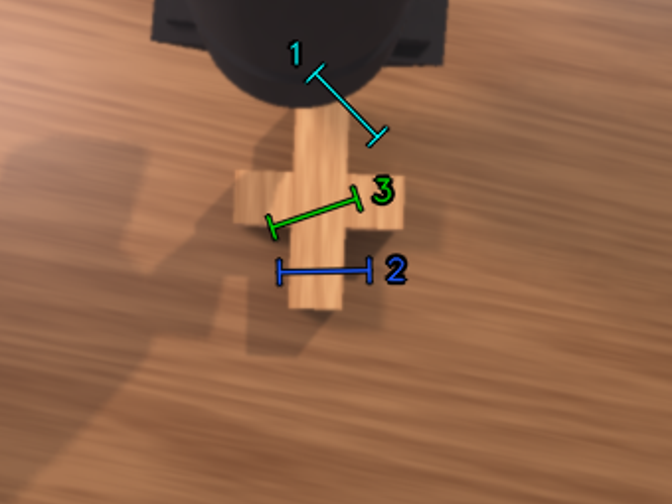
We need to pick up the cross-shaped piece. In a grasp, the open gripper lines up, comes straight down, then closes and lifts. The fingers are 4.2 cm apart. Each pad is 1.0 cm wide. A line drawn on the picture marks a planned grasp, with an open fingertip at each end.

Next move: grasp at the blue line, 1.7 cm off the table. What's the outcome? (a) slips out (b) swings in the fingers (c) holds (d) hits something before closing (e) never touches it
c
